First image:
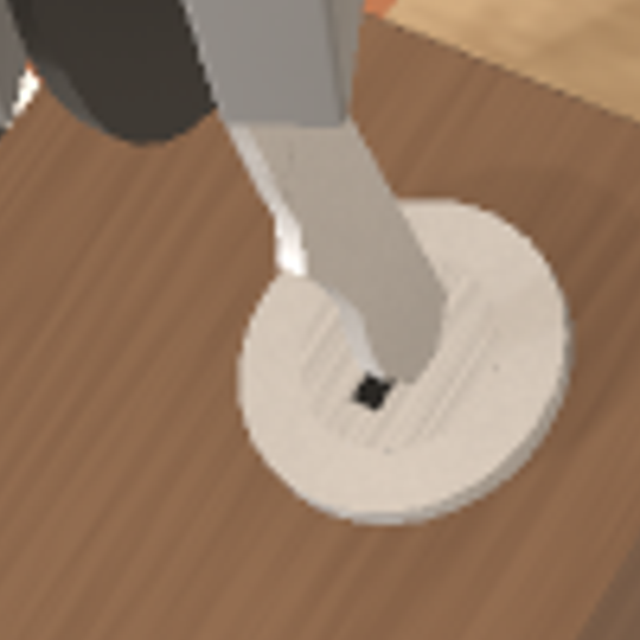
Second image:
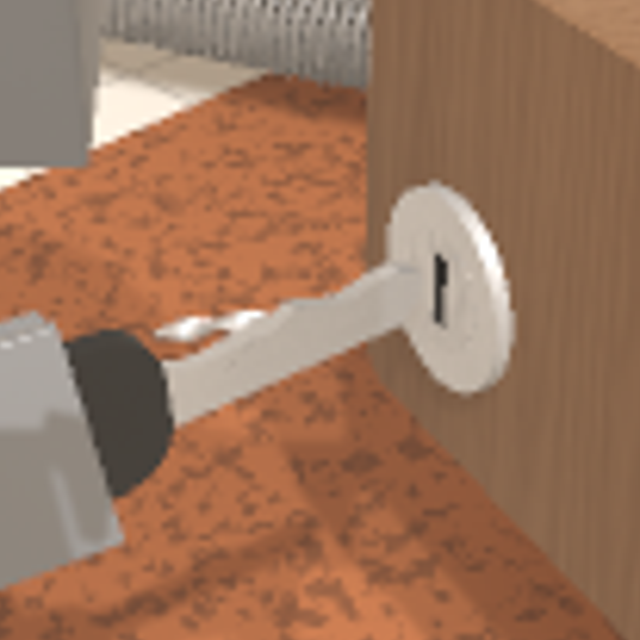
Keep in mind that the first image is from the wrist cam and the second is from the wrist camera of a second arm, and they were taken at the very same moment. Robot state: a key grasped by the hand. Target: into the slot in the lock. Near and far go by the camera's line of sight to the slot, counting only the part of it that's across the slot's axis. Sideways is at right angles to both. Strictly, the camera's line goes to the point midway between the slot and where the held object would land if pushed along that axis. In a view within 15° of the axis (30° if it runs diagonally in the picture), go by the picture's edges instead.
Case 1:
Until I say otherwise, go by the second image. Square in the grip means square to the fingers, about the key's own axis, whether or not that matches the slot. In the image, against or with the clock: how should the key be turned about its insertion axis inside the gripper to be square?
against the clock
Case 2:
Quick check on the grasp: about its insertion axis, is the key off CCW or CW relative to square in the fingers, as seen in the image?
CW
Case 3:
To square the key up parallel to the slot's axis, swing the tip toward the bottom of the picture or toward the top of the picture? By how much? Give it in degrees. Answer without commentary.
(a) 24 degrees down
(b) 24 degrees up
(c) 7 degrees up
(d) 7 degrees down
d
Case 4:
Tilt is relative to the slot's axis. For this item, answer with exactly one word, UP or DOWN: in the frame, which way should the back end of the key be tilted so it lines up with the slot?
UP
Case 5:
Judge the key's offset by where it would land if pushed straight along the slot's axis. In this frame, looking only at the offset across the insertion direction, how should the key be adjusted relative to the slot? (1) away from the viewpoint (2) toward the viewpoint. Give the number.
2
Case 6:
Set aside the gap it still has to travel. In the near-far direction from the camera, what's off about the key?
It's too far from the camera.
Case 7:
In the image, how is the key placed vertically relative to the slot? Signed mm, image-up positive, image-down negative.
+2.0 mm
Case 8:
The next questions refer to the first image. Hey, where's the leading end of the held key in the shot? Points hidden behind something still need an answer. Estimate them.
(412, 363)
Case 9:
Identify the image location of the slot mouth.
(398, 351)
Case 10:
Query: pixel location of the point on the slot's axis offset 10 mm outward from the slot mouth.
(349, 287)
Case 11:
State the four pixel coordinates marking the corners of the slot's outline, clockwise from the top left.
(419, 291), (447, 304), (377, 413), (349, 399)
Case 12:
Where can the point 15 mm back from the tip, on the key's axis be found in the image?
(338, 238)
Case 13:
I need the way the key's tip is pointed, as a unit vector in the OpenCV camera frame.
[0.19, 0.61, 0.77]
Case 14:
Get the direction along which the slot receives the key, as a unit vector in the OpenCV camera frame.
[0.19, 0.51, 0.84]
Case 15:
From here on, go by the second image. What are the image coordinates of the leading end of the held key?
(416, 279)
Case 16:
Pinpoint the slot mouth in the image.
(440, 291)
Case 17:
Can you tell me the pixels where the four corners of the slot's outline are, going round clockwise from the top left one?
(435, 251), (447, 261), (444, 329), (433, 319)
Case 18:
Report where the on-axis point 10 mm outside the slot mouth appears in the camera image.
(364, 312)
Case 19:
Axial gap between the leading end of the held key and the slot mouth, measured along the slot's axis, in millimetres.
1.7 mm
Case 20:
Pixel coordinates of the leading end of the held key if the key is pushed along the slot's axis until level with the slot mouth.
(429, 275)
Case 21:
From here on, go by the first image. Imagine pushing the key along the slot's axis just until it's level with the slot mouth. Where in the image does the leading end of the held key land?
(420, 373)
